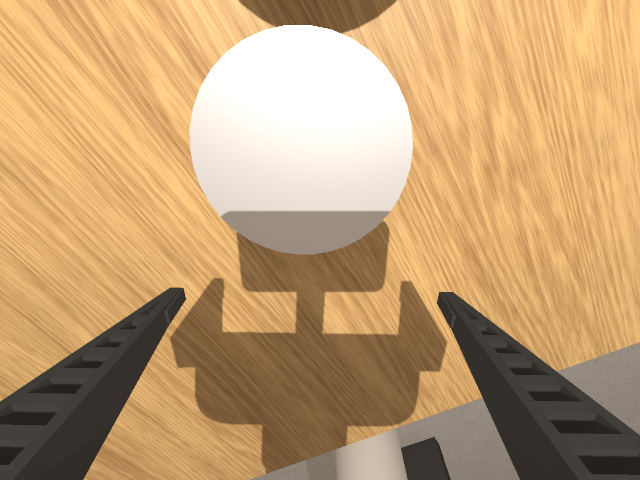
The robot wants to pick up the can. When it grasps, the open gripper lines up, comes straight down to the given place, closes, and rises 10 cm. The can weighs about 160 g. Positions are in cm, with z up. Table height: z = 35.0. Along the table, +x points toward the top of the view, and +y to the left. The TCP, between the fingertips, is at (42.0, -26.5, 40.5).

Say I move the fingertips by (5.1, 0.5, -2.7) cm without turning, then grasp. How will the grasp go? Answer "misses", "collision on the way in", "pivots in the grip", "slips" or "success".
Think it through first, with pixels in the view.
Open fingertips: (174, 150) and (423, 154)
Their height above the table: 2.9 cm
Way in: clear.
The fingers overlap it by 0.6 cm from their tips.
Width at the pads: 8.4 cm
Once gripped, the pads press on it head-on.
Weight: about 160 g
Center of mass: (303, 149), 0.1 cm horizontally from the middle of where it's gripped
The pads can hold that.
Answer: success
